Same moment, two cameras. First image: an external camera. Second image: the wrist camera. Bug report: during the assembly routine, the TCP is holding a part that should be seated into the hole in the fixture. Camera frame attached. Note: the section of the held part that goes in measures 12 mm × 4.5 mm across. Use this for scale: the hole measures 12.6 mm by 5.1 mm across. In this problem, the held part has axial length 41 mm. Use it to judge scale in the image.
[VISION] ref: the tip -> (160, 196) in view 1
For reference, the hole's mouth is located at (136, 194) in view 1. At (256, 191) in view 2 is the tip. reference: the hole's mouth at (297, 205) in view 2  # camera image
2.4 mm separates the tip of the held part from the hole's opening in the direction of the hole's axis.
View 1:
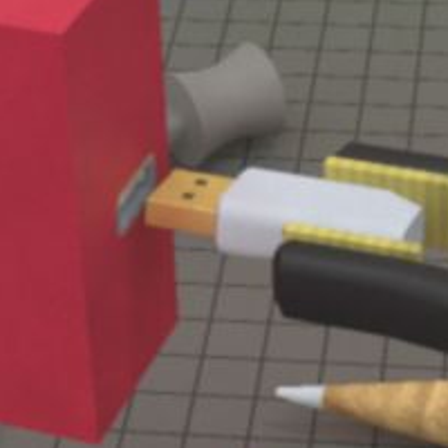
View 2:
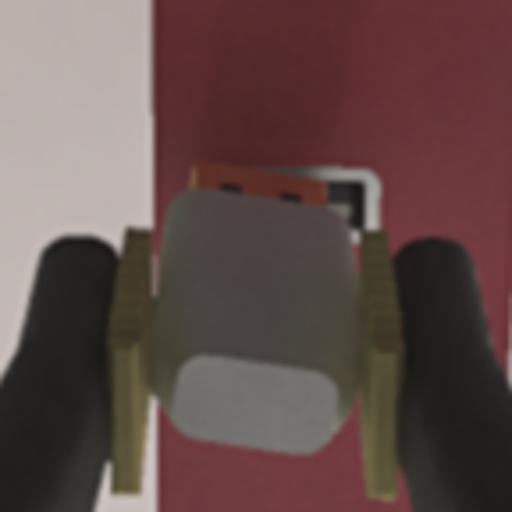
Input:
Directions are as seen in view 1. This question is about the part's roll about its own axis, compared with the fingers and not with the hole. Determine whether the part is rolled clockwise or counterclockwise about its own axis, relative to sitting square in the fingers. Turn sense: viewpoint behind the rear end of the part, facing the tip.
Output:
clockwise
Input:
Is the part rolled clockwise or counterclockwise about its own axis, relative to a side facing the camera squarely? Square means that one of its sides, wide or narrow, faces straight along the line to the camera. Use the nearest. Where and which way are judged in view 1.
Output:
counterclockwise
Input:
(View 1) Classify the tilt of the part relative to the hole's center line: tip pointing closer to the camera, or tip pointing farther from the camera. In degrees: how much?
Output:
1 deg farther
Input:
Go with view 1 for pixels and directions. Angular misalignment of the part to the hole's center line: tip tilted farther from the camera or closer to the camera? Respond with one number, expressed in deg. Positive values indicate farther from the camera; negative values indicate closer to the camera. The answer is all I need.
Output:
1
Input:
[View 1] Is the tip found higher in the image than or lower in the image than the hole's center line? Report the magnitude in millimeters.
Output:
0.4 mm higher
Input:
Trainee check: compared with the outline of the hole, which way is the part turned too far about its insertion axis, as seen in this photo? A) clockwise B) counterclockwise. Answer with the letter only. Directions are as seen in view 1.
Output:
A
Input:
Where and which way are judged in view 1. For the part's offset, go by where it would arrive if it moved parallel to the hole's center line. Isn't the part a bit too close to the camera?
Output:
No
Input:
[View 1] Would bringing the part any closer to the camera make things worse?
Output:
No
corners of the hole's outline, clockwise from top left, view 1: (150, 159), (152, 186), (121, 230), (119, 203)
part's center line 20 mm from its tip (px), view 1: (282, 217)
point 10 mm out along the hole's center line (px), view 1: (196, 205)
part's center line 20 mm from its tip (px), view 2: (255, 284)
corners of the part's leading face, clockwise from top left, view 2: (194, 158), (326, 179), (317, 224), (186, 203)
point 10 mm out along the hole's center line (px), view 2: (299, 248)
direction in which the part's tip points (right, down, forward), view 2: [0.03, -0.41, 0.91]
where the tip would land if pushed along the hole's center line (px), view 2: (256, 182)
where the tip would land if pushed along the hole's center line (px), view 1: (146, 193)
